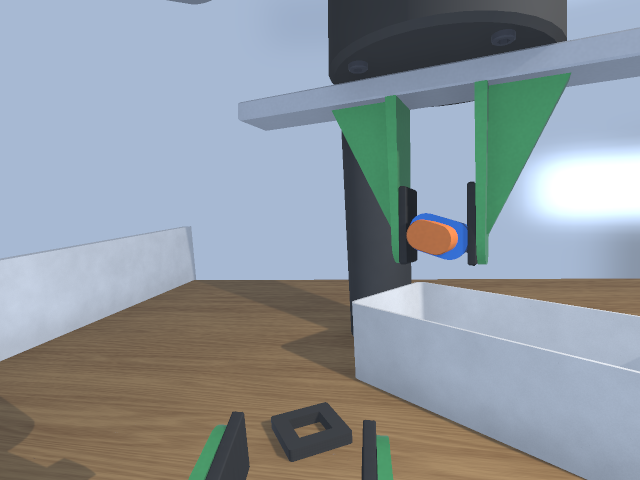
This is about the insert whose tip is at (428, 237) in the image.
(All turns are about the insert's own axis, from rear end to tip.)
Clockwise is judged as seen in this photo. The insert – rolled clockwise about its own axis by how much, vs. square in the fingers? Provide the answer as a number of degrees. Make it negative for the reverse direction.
18
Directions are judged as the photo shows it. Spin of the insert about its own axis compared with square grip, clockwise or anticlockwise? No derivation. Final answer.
Clockwise
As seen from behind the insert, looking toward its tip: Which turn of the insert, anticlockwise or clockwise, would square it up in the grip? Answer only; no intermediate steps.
Clockwise
